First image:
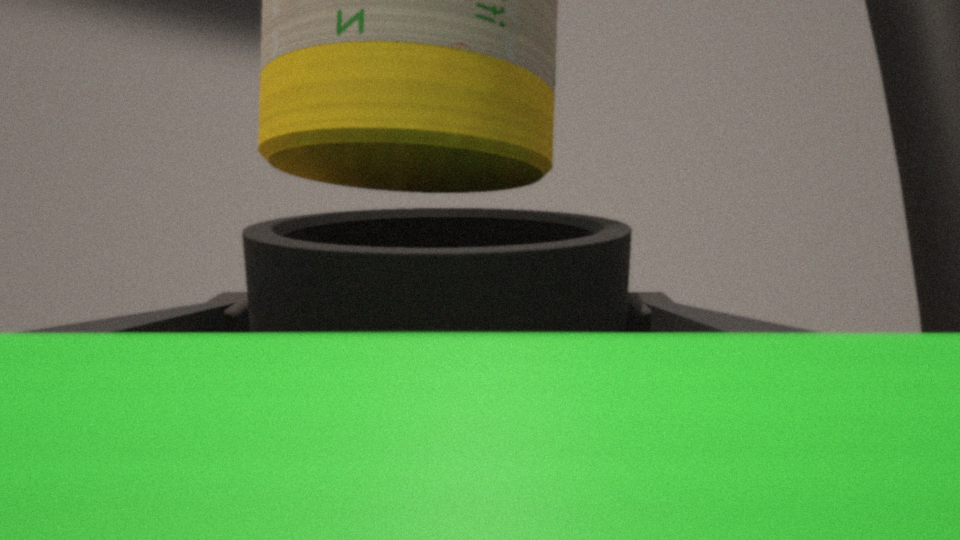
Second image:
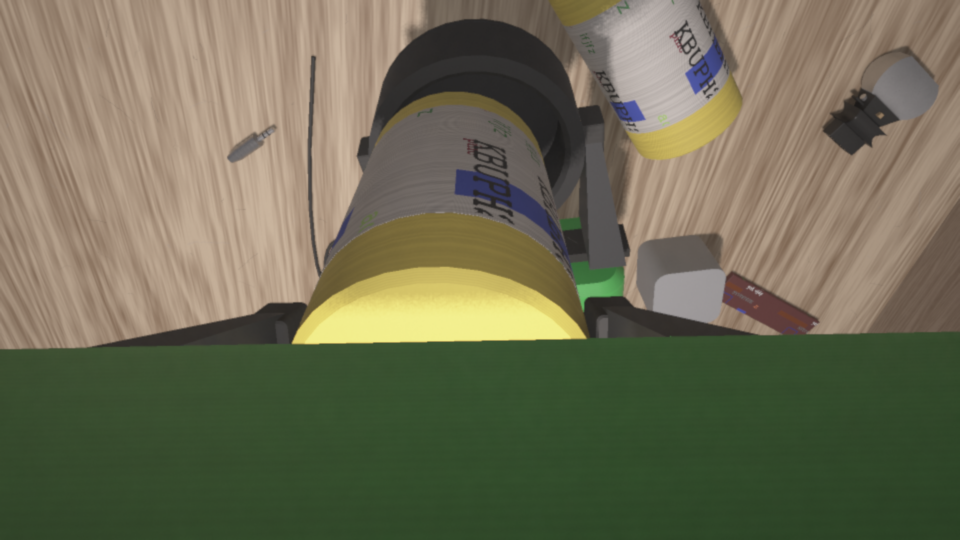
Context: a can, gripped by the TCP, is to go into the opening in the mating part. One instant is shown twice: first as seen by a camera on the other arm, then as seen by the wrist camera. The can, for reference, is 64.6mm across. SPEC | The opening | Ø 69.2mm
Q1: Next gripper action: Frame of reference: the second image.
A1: Swing the can's tail end 11° farther from the camera, pivoting on its leading end. Move the can 7.3 mm right. Then slide it straight in.
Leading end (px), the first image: (410, 173)
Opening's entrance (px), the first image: (441, 223)
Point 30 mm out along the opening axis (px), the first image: (440, 86)
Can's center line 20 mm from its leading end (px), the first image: (412, 86)
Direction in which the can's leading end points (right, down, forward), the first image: [-0.03, 1.00, 0.00]
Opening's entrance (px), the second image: (477, 161)
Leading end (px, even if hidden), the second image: (457, 176)
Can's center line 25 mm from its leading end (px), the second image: (455, 207)
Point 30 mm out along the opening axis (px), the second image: (477, 209)
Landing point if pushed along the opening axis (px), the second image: (458, 160)
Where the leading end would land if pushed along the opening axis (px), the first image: (411, 222)
